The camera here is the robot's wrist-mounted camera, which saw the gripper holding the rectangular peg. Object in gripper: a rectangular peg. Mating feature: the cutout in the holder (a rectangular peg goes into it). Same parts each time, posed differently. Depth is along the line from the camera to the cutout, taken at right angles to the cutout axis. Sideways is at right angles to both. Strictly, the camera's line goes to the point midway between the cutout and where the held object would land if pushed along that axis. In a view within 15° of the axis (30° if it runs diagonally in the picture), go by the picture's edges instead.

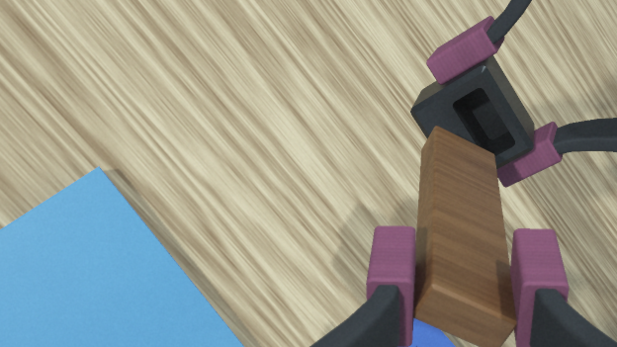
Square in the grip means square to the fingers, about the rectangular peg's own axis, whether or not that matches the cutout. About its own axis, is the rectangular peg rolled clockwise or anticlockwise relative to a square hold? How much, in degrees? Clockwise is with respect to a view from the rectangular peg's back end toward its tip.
Clockwise, 27°
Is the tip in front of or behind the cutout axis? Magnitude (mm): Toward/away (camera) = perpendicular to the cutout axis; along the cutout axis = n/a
Behind, 4.9 mm
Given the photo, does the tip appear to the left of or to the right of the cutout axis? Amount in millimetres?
Left, 5.4 mm
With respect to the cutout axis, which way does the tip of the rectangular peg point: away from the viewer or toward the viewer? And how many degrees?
Toward, 3°
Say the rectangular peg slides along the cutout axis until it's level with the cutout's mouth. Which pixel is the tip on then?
[463, 134]

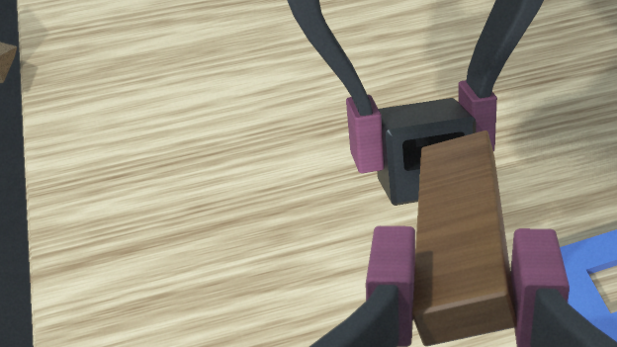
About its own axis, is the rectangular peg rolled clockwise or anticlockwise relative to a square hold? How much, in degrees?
Anticlockwise, 17°
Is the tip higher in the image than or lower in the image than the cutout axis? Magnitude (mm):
Higher, 10.9 mm
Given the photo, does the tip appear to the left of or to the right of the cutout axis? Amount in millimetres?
Left, 1.5 mm
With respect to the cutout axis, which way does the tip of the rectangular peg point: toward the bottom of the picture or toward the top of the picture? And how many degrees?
Up, 3°
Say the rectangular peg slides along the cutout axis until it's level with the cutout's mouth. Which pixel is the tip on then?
[430, 120]

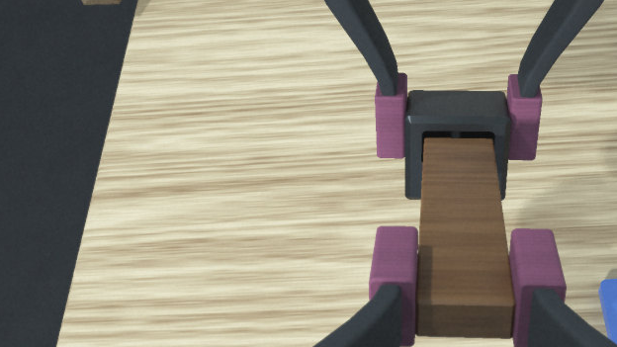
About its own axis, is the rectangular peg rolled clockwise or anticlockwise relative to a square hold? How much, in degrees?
0°
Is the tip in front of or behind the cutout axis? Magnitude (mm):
0.0 mm
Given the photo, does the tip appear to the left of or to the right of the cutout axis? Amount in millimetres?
0.0 mm
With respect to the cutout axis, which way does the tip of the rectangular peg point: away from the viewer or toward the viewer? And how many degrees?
0°
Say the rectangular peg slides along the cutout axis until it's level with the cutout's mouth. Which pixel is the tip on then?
[457, 148]

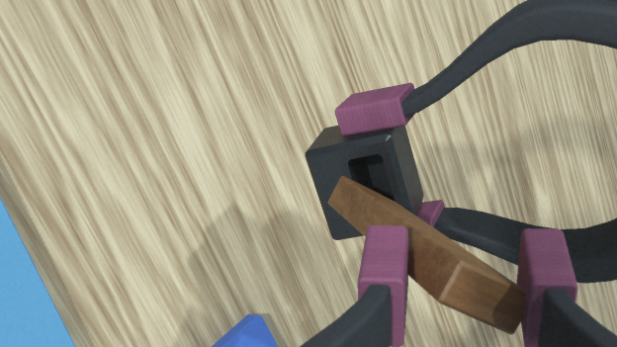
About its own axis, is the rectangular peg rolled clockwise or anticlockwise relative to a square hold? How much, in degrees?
Clockwise, 30°
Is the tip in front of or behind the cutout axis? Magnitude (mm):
Behind, 1.9 mm
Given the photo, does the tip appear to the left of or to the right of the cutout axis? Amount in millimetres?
Left, 1.3 mm
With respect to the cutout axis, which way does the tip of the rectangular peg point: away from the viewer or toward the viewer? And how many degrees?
Away, 22°
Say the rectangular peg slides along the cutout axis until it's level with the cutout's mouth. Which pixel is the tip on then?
[367, 192]

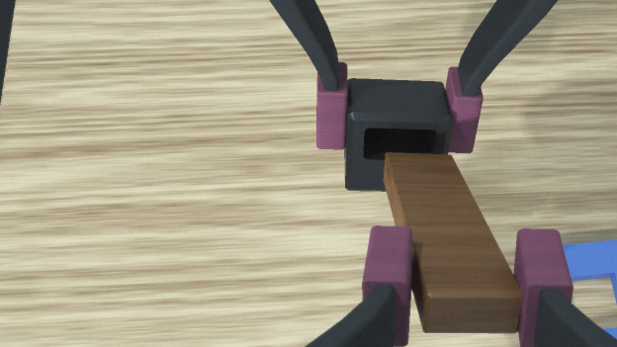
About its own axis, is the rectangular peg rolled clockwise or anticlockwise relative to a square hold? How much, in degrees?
Clockwise, 5°
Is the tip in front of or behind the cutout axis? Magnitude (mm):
Behind, 4.8 mm
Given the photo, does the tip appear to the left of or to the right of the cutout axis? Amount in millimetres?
Right, 4.3 mm
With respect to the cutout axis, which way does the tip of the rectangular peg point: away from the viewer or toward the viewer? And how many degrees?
Away, 12°
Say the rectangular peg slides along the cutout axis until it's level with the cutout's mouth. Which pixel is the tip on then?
[415, 156]

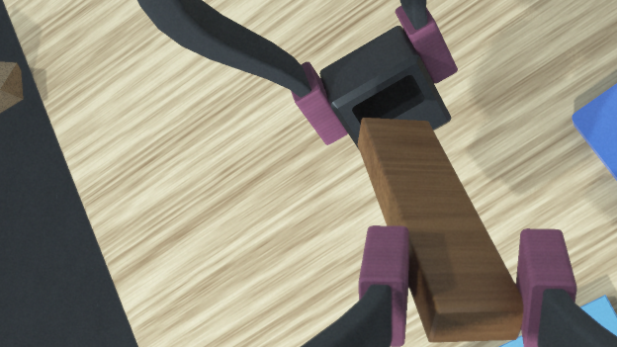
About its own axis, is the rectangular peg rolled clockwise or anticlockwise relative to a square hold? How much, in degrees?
Clockwise, 11°
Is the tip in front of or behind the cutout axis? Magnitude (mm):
In front, 3.4 mm
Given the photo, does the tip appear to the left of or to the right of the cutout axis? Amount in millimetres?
Left, 2.5 mm
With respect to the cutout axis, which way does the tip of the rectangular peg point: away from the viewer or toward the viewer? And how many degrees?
Away, 3°
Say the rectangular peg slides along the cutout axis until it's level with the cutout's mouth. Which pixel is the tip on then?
[377, 99]

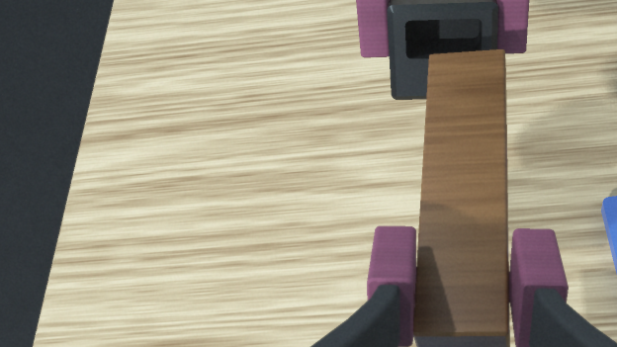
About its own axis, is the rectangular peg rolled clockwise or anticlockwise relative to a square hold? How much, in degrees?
Anticlockwise, 7°
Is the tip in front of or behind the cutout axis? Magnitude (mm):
Behind, 2.5 mm
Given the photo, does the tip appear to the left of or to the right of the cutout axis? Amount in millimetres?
Right, 6.5 mm
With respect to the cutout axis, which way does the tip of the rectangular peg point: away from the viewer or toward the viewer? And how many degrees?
Toward, 27°
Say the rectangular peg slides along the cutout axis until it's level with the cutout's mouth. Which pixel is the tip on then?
[466, 46]

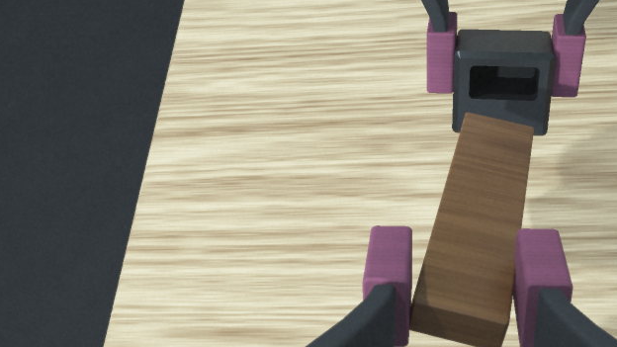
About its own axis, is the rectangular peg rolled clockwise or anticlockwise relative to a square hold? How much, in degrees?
Clockwise, 9°
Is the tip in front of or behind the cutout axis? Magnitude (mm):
Behind, 4.0 mm
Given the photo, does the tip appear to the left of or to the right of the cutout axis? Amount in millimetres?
Left, 2.4 mm
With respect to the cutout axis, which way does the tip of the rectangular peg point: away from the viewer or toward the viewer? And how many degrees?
Toward, 3°
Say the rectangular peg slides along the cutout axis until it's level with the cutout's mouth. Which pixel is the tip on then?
[496, 95]
